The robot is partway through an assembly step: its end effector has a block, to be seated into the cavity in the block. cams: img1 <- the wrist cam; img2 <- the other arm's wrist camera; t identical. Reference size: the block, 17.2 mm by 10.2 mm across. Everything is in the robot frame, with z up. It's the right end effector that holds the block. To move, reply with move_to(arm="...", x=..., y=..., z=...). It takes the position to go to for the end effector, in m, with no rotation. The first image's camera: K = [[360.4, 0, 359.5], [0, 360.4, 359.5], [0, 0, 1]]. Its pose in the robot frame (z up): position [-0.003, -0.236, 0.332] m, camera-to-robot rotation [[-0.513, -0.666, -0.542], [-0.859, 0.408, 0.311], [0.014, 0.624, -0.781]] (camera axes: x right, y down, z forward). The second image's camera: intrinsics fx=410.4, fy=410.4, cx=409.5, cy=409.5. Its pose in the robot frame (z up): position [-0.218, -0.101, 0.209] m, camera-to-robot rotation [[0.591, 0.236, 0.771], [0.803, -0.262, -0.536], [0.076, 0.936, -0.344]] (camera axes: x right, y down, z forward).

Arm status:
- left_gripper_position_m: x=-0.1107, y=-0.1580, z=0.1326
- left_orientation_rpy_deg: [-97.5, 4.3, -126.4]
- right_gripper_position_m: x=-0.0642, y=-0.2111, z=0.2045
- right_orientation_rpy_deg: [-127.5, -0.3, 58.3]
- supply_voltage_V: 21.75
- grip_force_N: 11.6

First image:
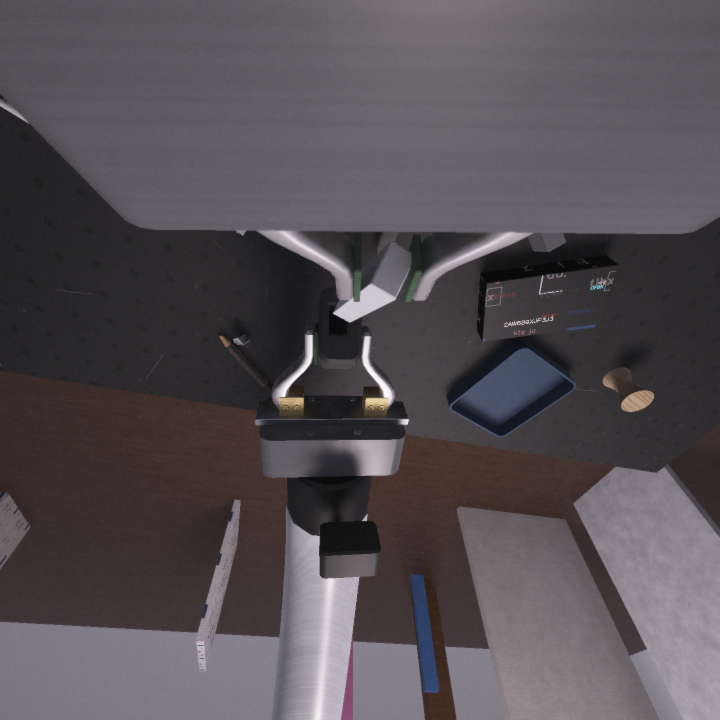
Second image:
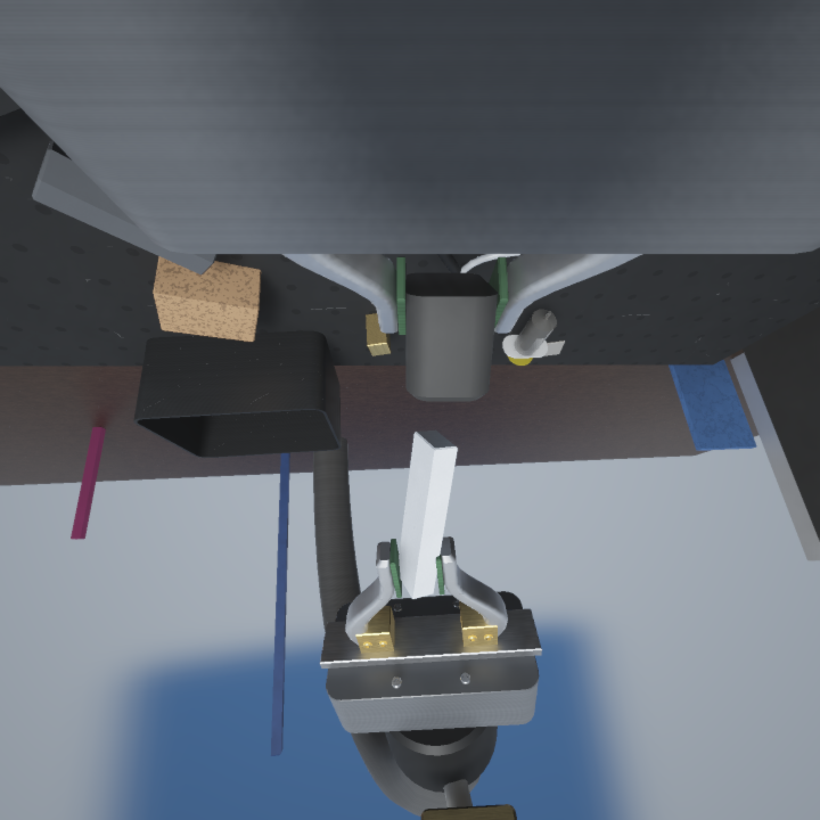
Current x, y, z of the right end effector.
x=-0.0642, y=-0.2111, z=0.2045
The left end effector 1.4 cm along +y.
move_to(arm="left", x=-0.1107, y=-0.1440, z=0.1326)
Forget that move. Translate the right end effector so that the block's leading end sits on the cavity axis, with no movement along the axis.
move_to(arm="right", x=-0.0631, y=-0.2078, z=0.2059)
